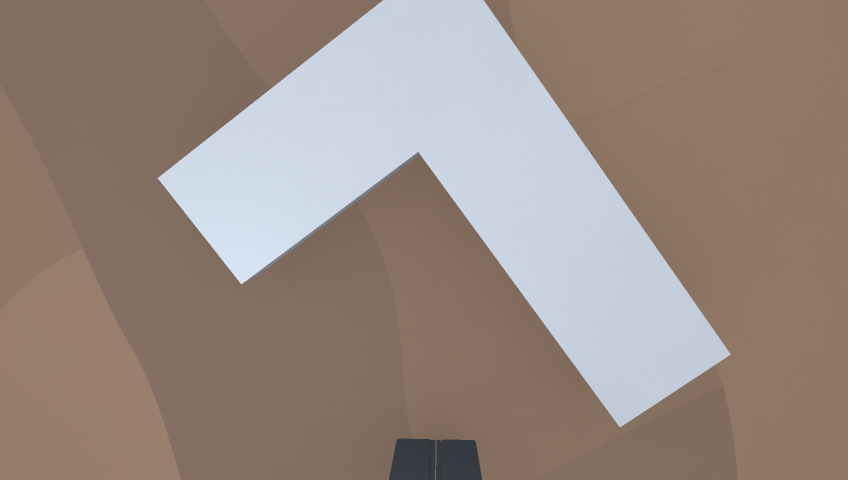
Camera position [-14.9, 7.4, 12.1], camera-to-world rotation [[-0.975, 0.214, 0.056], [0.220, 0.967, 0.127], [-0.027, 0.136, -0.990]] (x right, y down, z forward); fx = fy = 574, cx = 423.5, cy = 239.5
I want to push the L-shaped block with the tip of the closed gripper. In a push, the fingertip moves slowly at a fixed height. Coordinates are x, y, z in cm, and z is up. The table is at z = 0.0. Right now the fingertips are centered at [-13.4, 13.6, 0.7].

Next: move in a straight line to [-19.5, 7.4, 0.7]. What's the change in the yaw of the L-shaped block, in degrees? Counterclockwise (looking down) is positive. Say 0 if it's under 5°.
55

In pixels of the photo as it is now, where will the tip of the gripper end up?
[674, 110]

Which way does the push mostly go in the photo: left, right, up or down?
up

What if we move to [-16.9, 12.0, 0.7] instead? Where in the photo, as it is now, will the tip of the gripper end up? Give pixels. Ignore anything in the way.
[583, 362]
